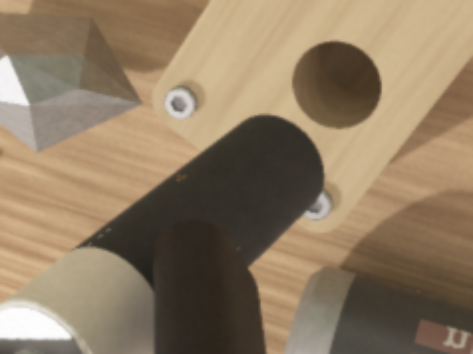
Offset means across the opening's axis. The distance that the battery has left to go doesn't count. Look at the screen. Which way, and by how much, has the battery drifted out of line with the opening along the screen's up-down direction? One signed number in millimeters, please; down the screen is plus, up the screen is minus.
-0.6 mm
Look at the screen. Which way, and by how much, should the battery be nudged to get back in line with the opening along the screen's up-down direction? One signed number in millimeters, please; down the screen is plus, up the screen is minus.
+0.6 mm
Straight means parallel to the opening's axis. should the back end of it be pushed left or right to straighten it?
right
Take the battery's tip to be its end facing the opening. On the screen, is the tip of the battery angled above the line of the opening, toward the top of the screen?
Yes
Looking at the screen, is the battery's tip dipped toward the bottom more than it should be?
No
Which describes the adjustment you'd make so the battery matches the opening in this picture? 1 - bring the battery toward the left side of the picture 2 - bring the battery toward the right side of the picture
1
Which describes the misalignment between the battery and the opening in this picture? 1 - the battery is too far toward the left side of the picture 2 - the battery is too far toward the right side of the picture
2
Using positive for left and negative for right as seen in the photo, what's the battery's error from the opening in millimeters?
-1.2 mm
